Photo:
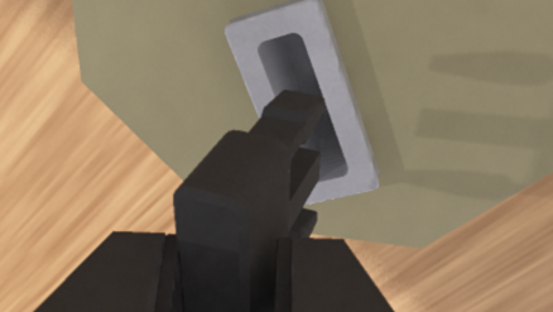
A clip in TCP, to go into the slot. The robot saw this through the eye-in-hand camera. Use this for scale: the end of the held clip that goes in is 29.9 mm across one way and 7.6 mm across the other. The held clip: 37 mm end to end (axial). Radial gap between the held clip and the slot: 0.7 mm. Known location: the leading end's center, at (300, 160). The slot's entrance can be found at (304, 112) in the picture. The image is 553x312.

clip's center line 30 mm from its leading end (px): (231, 265)
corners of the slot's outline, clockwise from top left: (254, 44), (300, 30), (350, 174), (308, 184)
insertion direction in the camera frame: [0.16, -0.49, 0.86]
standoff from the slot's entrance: 1.34 cm
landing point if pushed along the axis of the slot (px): (310, 127)
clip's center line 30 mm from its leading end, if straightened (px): (270, 262)
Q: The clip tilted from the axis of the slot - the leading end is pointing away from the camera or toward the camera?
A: toward
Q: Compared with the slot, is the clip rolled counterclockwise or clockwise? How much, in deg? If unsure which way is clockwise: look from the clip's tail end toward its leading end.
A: clockwise, 22°
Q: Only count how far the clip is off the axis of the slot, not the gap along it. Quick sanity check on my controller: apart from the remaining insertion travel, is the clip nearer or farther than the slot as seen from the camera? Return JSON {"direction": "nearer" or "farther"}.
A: {"direction": "farther"}
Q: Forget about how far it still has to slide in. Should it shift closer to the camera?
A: Yes
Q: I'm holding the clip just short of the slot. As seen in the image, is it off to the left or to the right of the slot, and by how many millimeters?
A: To the right, 1.9 mm
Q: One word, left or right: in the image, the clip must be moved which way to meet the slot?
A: left
